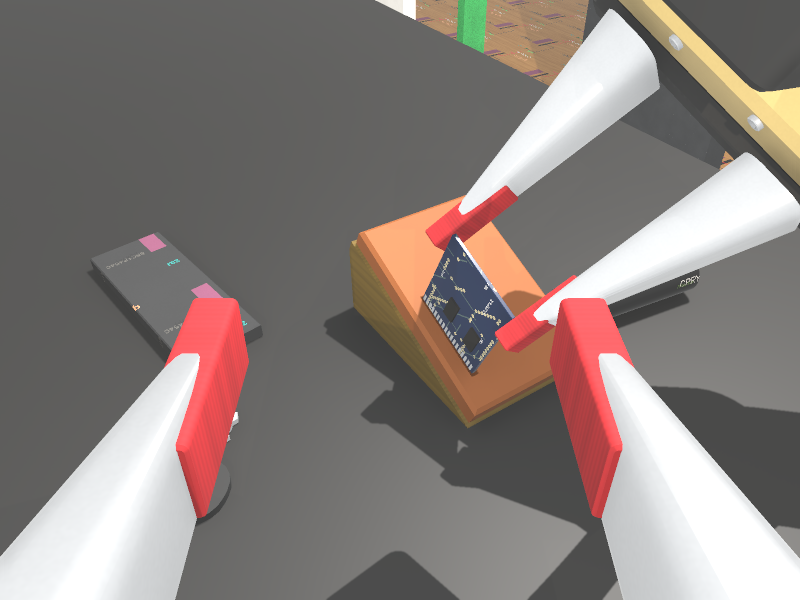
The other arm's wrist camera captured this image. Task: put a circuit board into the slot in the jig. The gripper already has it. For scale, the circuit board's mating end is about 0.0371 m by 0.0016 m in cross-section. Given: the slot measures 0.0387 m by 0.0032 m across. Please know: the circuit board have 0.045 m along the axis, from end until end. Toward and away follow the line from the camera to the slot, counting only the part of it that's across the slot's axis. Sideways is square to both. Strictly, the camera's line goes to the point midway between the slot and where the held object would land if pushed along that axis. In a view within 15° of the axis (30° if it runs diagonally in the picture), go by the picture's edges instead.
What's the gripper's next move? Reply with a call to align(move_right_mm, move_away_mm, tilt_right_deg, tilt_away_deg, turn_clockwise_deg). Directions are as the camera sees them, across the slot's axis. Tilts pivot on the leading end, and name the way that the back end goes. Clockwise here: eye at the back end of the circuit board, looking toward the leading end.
align(0.3, 0.4, 0, 0, 0)
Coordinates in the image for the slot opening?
(448, 334)
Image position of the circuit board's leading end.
(448, 334)
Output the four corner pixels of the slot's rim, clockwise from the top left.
(420, 297), (427, 294), (478, 372), (471, 376)
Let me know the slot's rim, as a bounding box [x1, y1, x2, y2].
[420, 294, 478, 376]
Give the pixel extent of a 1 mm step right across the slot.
2.5
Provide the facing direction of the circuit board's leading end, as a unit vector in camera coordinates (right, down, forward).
[-0.21, 0.51, 0.84]
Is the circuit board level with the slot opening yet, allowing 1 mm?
Yes
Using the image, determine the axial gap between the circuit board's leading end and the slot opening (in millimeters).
0
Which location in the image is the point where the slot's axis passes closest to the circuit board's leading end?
(449, 333)
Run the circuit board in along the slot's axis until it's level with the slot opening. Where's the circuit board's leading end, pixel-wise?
(447, 334)
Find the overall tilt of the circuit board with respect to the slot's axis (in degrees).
0
